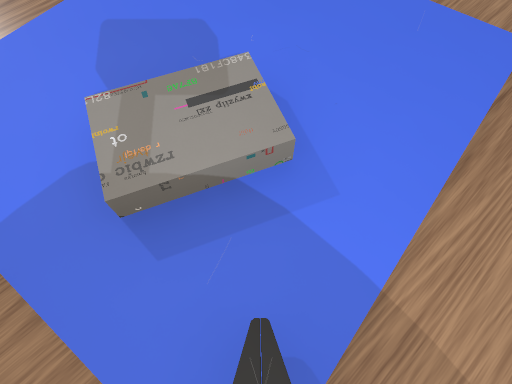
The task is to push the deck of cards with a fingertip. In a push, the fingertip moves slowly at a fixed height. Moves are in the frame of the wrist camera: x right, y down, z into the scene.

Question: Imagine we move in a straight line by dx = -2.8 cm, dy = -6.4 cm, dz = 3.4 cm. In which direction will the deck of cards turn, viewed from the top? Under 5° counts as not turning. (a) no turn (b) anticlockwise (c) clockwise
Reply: a

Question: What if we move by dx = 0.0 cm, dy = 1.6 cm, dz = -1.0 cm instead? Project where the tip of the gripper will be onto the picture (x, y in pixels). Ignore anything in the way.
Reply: (260, 382)

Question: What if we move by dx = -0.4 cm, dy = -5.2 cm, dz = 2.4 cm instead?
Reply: (251, 181)

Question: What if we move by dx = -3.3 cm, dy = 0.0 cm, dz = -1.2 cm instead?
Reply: (160, 336)

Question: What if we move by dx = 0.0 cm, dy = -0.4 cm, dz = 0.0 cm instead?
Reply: (260, 309)
